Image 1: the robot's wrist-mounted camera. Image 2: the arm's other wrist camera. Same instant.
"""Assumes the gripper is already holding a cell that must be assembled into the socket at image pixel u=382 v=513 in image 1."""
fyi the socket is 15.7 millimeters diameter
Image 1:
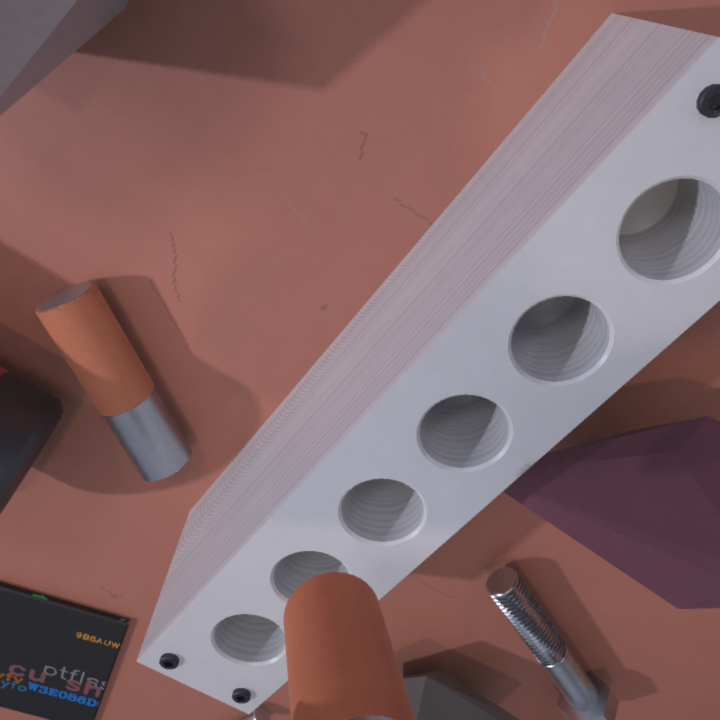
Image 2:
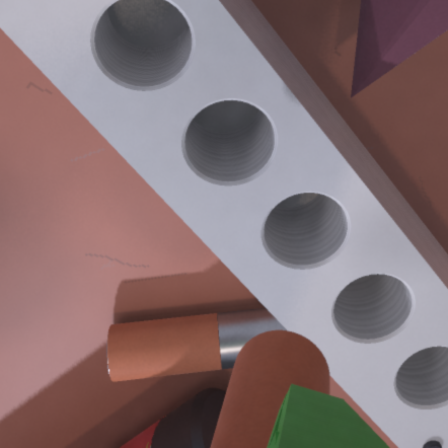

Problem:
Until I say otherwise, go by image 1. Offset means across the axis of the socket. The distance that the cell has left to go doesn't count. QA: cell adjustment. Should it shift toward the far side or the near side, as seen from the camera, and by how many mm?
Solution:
Far side, 6 mm
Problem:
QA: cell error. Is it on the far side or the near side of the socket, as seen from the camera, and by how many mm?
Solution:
Near side, 6 mm
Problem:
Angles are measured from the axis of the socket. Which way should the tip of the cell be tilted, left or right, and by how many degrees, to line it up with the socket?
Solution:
Right, 10 degrees
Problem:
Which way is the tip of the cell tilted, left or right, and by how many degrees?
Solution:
Left, 10 degrees
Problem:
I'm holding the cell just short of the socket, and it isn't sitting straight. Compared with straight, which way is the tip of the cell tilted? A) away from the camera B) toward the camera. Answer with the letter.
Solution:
A
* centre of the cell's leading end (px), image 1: [331, 614]
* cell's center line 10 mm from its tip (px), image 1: [340, 657]
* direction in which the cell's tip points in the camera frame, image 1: [-0.15, -0.24, 0.96]
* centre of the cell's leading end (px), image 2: [281, 374]
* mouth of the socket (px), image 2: [306, 231]
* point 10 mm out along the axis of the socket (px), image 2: [315, 263]
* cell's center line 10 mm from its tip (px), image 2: [275, 413]
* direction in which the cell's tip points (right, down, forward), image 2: [0.12, -0.12, 0.99]
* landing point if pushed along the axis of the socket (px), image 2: [261, 258]
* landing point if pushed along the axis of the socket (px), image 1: [342, 485]
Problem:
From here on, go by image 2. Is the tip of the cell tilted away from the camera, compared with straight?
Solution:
Yes
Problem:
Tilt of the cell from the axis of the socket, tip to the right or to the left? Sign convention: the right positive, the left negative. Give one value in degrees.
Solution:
+9
